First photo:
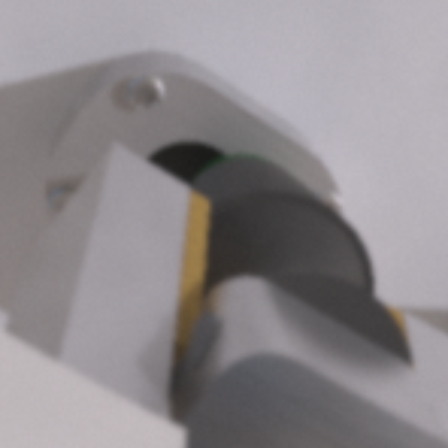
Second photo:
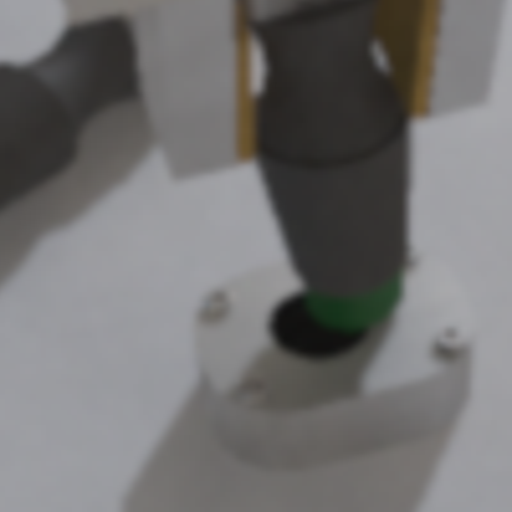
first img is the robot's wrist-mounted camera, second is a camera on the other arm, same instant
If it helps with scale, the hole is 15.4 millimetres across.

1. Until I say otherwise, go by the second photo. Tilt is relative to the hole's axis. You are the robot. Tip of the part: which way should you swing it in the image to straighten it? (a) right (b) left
b

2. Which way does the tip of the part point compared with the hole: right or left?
Right

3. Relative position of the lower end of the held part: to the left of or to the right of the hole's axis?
right

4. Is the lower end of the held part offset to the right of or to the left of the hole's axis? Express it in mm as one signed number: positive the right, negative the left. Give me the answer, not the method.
5.7

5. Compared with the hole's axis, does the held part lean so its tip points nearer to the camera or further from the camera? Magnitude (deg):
nearer, 1°

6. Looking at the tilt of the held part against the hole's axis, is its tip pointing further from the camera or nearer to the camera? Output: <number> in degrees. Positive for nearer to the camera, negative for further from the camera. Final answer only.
1

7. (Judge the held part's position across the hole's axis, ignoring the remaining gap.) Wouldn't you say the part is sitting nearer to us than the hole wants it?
No

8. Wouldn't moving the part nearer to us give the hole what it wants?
Yes

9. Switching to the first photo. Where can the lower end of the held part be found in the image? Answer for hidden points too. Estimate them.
[240, 204]

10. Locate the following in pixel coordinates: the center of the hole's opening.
[188, 193]

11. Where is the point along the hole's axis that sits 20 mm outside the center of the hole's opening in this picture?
[201, 248]

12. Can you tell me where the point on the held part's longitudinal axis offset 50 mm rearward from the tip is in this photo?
[284, 349]

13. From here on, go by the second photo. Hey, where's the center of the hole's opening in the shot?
[319, 322]

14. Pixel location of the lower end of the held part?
[356, 295]

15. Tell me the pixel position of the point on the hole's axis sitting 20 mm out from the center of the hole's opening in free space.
[312, 222]

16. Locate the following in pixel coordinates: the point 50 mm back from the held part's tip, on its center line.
[313, 22]

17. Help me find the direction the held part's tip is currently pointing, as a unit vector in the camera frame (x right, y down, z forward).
[0.16, 0.80, 0.58]

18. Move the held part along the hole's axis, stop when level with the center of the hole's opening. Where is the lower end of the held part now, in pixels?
[356, 298]

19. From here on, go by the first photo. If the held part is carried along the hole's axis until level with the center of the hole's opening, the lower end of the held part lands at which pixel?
[239, 202]

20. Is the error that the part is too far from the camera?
Yes
